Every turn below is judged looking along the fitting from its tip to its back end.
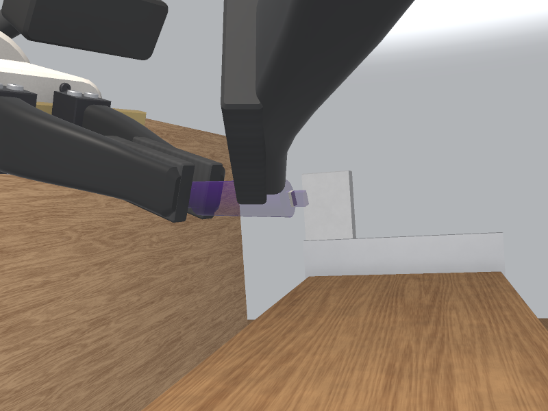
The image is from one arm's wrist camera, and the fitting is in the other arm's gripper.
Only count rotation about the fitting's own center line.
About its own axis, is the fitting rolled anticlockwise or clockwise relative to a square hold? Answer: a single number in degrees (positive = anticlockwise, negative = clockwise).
+17.7

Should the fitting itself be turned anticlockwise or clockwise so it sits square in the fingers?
Clockwise
